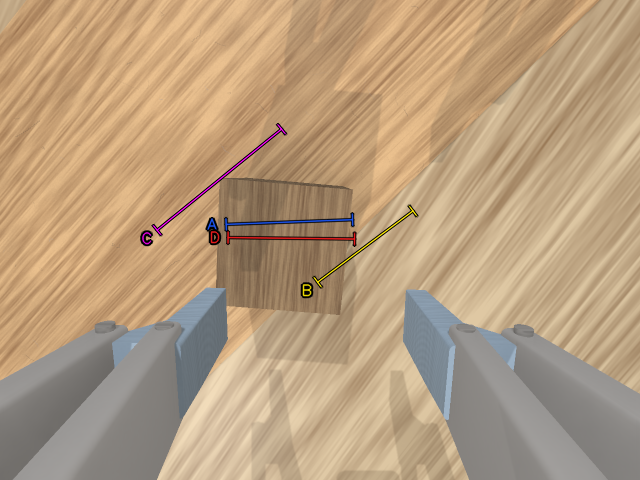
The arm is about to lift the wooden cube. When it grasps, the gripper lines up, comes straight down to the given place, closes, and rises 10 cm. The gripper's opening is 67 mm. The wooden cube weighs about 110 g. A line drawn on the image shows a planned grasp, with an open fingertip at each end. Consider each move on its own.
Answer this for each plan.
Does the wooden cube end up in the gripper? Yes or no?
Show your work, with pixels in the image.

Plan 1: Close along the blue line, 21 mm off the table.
Open fingertips: (226, 224) and (352, 219)
Way in: clear.
The fingers overlap it by 35 mm from their tips.
Width at the pads: 58 mm
Once gripped, the pads press on it about 5° from head-on.
Weight: about 110 g
Center of mass: (287, 237), 7 mm horizontally from the middle of where it's gripped
The pads can hold that.
Answer: Yes

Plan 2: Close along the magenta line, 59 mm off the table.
Open fingertips: (157, 230) and (281, 129)
Way in: clear.
Between the pads: nothing. They close 3 mm short of it.
Answer: No

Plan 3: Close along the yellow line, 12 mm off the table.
Open fingertips: (317, 282) and (412, 210)
Way in: a finger hits the wooden cube at (303, 294).
Answer: No
